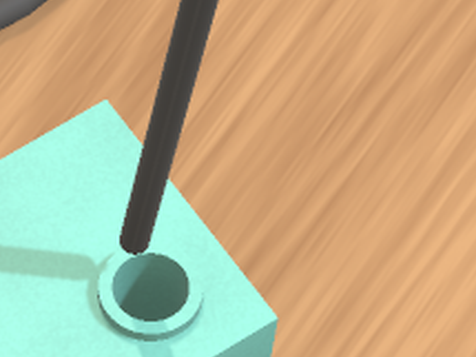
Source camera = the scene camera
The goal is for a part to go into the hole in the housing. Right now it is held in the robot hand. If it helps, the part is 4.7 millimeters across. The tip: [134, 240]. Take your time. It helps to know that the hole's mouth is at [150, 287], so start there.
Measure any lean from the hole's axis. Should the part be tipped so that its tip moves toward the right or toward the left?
Its tip should move toward the right.
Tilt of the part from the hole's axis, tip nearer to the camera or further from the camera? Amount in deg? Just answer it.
2° further
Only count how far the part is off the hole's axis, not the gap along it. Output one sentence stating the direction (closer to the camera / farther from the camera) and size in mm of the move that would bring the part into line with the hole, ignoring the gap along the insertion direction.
Move it 3.2 mm closer to the camera.
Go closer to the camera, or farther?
Closer.
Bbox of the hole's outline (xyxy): [112, 253, 189, 321]
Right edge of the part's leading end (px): [149, 242]
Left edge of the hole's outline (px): [112, 284]
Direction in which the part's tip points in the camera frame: [-0.02, 0.36, 0.93]
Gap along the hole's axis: 8.7 mm
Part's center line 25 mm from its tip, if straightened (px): [139, 155]
